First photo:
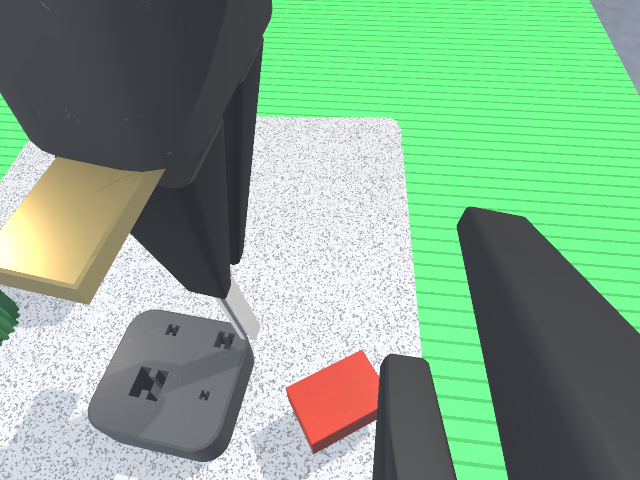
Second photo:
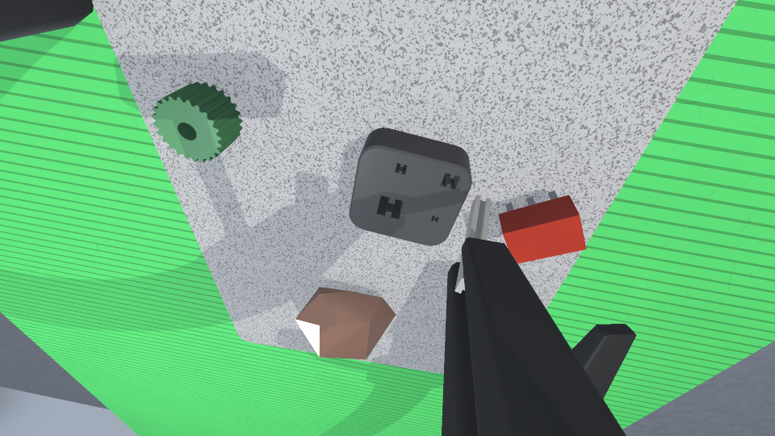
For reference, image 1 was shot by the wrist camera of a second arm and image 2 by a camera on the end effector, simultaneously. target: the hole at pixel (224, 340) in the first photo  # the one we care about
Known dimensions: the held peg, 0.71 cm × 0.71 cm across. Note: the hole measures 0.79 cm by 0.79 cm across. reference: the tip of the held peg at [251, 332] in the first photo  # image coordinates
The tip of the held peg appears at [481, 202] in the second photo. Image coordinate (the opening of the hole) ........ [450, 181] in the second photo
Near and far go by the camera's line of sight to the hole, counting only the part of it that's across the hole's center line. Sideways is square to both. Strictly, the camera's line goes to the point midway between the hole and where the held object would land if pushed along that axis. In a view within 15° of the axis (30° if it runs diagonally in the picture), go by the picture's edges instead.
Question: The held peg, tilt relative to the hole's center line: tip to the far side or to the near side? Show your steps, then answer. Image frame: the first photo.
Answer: If it were straight, the held peg would be seen about 27° from end-on
It's seen about 37° from end-on
Its rear end leans 37 - 27 = 10° to the far side, so its tip points to the near side
So: Near side
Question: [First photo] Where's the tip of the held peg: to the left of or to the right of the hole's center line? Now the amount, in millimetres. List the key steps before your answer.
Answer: Tip at [251, 332], hole at [224, 340]
Gap along the axis ≈ 13.0 mm
Pushed straight in, it lands at [255, 344]
Its miss has a component of 26.8 px right
Scale that way ≈ 2.21 px/mm
Offset = 26.8 / 2.21 = 12.1 mm
So: Right, 12.1 mm
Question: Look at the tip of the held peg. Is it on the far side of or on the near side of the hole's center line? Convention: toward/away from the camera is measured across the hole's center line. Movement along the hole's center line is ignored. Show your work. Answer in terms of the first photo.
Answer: The first photo: tip at [251, 332], hole at [224, 340]
The second photo: tip at [481, 202], hole at [450, 181]
Let g be the gap along the axis, d the offset away from the first photo's camera, and s the offset to the right in the first photo
s ≈ 12.1 mm
In the first photo it looks -2.3 mm out along the axis: 0.47 g + 0.88 d - 0.05 s = -2.3
In the second photo it looks 11.0 mm out along the axis: 0.54 g - 0.8 d - 0.25 s = 11.0
Solving: g = 12.9 mm, d = -8.8 mm
So: Near side
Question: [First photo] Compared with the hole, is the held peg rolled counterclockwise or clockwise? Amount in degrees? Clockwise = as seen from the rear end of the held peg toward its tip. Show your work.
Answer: Across its tip, its midline runs from [243, 331] to [258, 333]
Matched to the hole, that would run from [243, 331] to [258, 333]
So it's rolled about 0°
So: 0°
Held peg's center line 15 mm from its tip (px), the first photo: [239, 313]
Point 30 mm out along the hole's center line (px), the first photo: [210, 309]
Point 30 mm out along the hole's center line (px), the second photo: [451, 218]
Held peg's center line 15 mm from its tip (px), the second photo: [478, 219]
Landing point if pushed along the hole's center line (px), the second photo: [478, 187]
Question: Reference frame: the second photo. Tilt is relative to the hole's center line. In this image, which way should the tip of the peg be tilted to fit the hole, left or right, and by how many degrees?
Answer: Left, 9 degrees
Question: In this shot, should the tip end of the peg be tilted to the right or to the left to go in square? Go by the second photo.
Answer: It should be tilted to the left.
